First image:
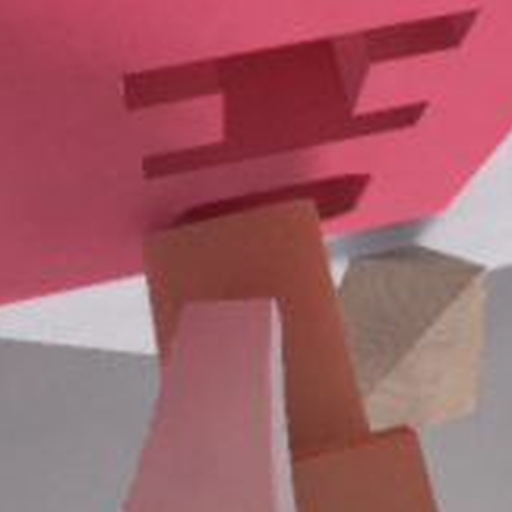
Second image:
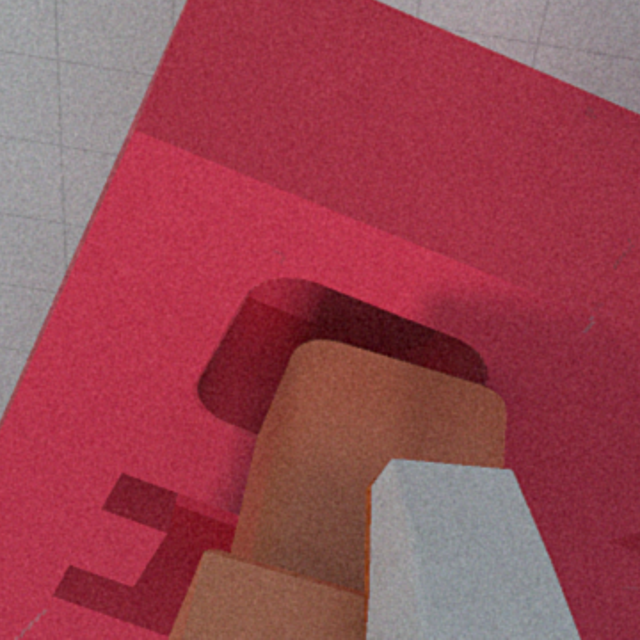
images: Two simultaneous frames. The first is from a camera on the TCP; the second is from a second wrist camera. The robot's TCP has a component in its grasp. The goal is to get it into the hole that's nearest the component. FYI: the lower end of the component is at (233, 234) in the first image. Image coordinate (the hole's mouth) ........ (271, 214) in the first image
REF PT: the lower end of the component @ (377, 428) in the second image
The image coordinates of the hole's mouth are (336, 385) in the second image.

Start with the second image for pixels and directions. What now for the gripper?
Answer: Twist the component 6.8 degrees clockwise, as seen from its tail end. Shift the component 4.7 mm to the left and 3.2 mm nearer to the camera. Then push it straight in.
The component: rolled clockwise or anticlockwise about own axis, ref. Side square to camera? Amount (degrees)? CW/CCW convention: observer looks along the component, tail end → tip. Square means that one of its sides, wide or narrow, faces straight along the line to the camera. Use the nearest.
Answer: 12.0 degrees clockwise
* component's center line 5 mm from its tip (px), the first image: (241, 274)
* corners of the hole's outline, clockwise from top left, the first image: (173, 210), (375, 168), (351, 217), (181, 253)
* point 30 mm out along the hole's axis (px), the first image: (328, 470)
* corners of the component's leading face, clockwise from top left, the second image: (302, 331), (517, 396), (444, 516), (248, 459)
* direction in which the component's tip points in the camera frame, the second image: [0.12, -0.57, 0.81]
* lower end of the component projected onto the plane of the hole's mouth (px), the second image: (379, 413)
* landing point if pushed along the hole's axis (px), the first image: (230, 219)
